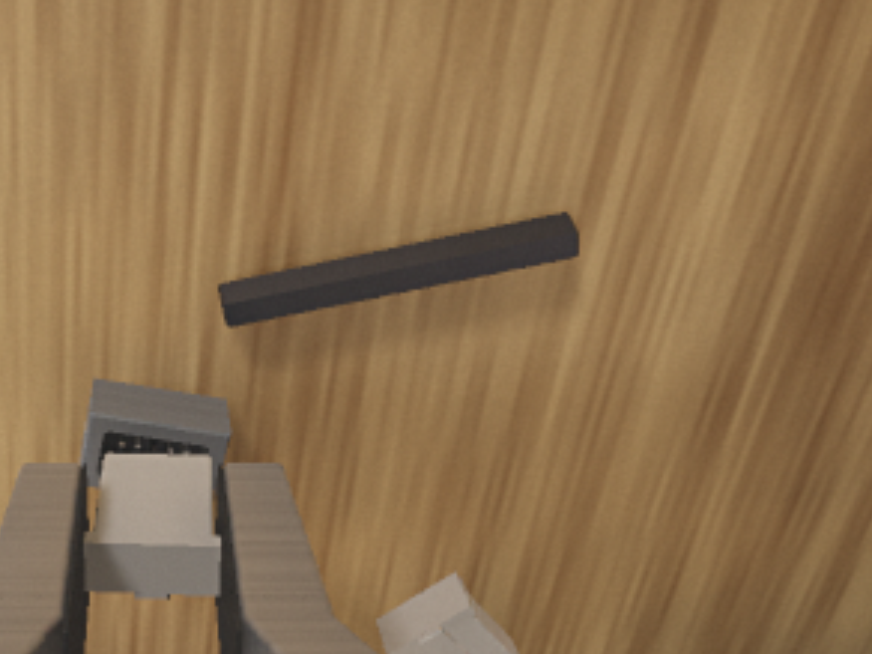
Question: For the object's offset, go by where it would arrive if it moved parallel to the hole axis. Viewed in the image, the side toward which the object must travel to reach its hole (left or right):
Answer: Left
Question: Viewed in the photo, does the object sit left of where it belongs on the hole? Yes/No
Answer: No
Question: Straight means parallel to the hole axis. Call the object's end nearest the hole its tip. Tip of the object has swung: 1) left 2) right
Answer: 2
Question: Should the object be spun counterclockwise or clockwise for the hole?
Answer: Clockwise
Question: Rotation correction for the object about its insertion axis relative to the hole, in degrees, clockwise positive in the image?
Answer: +10
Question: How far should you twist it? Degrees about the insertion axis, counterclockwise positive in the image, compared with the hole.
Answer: -10
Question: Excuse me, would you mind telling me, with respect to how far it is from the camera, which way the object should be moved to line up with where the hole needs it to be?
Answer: Farther from the camera
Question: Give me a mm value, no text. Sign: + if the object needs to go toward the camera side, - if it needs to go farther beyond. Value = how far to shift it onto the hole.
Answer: -1.6
